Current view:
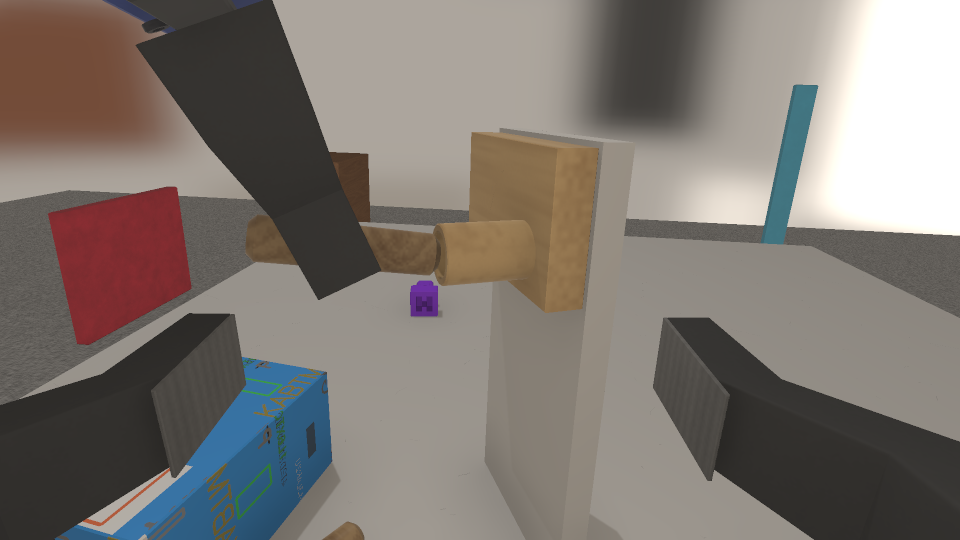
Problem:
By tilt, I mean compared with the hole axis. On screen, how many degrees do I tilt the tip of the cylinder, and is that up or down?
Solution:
9°, up

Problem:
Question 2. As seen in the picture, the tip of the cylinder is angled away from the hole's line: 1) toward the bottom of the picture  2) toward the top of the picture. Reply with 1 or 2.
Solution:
1

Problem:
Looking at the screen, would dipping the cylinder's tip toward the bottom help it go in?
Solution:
No

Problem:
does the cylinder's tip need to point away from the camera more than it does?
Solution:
no
